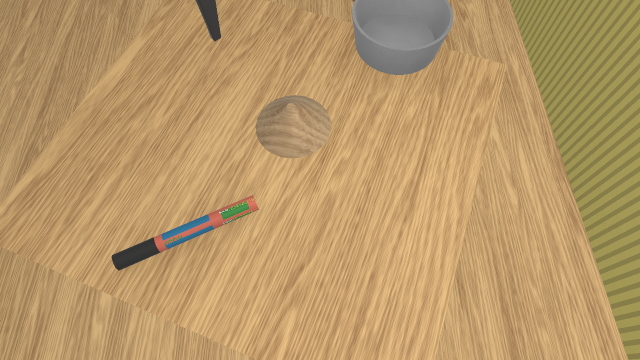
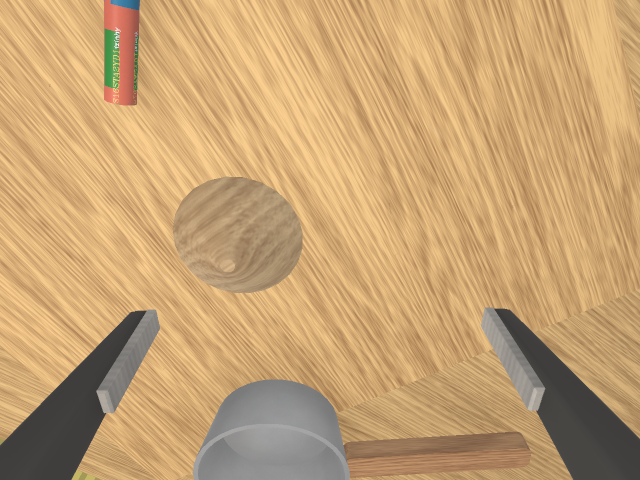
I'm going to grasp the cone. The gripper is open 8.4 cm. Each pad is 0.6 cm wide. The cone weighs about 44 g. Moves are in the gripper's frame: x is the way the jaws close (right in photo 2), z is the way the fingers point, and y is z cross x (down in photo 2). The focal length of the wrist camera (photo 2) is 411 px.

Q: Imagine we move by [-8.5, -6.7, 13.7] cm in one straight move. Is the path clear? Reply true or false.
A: true

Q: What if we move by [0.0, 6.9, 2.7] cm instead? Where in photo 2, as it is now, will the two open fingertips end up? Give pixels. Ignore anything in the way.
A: [214, 419] and [427, 417]

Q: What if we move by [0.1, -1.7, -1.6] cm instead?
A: [121, 296] and [528, 294]

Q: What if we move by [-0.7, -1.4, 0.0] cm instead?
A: [121, 272] and [463, 270]

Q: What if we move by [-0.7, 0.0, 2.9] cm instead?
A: [168, 264] and [429, 262]

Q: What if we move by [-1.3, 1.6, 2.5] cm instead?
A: [154, 312] and [407, 311]

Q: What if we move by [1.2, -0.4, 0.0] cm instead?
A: [203, 306] and [531, 304]

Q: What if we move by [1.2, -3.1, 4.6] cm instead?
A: [228, 154] and [485, 153]
